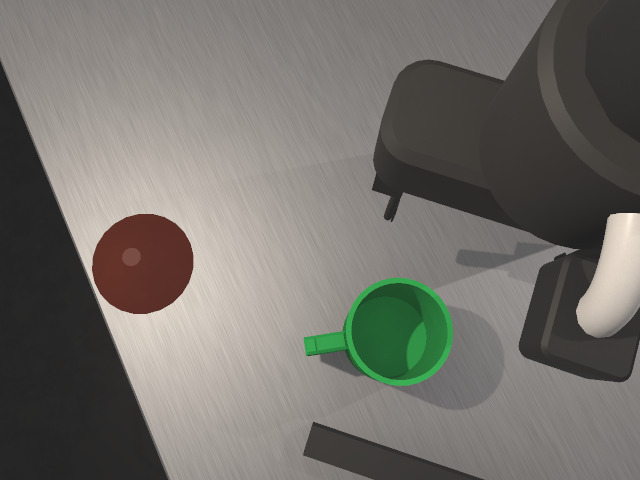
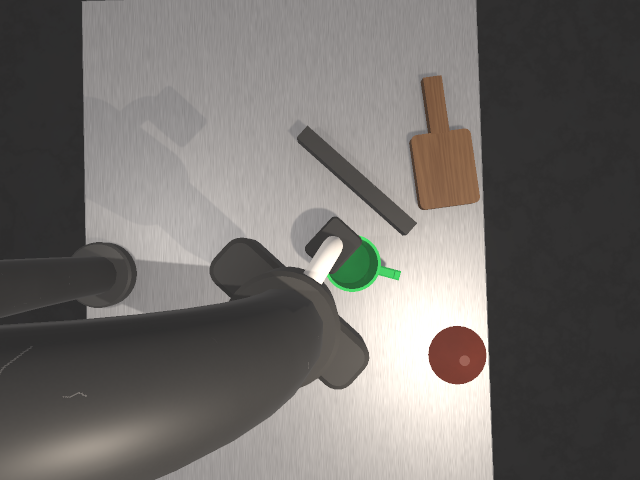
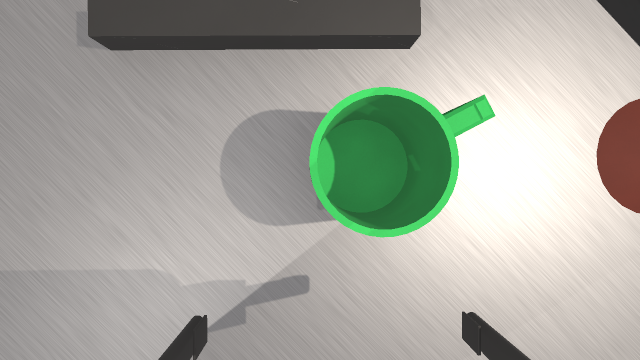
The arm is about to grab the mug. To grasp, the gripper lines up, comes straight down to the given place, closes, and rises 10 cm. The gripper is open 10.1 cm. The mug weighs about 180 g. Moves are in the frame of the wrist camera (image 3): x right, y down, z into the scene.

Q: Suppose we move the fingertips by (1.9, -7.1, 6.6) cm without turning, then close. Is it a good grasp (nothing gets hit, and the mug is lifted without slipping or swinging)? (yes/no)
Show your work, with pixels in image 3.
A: Open fingertips: (274, 157) and (454, 156)
Their height above the table: 4.5 cm
Way in: clear.
The fingers overlap it by 4.3 cm from their tips.
Width at the pads: 6.7 cm
Once gripped, the pads press on it head-on.
Weight: about 180 g
Center of mass: (378, 159), 0.8 cm horizontally from the middle of where it's gripped
The pads can hold that.
Answer: yes

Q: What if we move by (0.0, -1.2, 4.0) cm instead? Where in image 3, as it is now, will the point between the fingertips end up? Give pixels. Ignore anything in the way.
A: (332, 273)

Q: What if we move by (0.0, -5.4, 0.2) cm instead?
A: (335, 191)

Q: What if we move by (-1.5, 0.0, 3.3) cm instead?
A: (301, 301)

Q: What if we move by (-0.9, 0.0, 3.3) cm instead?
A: (313, 301)

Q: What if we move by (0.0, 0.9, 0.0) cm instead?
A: (335, 348)

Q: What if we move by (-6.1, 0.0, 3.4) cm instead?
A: (206, 301)

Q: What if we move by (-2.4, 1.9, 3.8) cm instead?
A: (283, 337)
